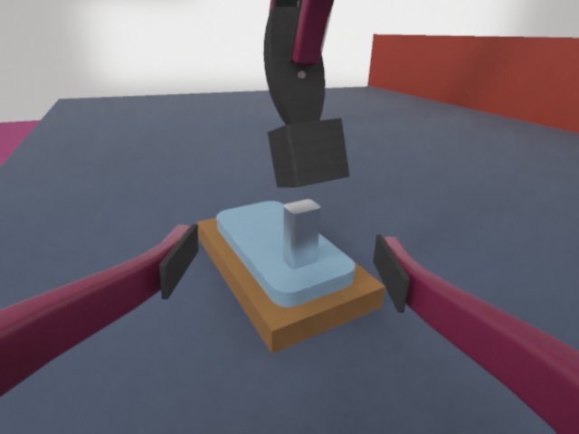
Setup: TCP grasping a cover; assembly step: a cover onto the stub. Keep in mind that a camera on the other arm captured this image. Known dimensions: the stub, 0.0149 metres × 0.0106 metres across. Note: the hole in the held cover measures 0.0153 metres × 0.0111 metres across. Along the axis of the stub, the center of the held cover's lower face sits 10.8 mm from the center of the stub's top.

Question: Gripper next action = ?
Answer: Swing the cover's back end 12° right and 18° closer to the camera, pivoting on its leading end. Roll it 3° counterclockwise, as seen from its back end. Shift the cover 4 mm left and 3 mm closer to the camera. Then push it straight on.
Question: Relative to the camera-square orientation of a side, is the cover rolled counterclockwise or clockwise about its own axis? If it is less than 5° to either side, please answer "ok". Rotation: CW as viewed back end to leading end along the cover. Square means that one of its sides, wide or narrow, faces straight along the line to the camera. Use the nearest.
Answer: counterclockwise
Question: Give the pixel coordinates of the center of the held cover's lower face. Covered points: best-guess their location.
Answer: (312, 182)
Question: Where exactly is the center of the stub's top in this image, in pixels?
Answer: (302, 206)
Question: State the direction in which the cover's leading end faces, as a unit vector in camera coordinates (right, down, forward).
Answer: [0.17, 0.98, 0.15]
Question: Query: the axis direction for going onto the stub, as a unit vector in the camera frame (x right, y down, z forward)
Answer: [-0.02, 0.89, 0.45]
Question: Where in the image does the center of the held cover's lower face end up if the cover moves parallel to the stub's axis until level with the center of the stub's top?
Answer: (311, 204)
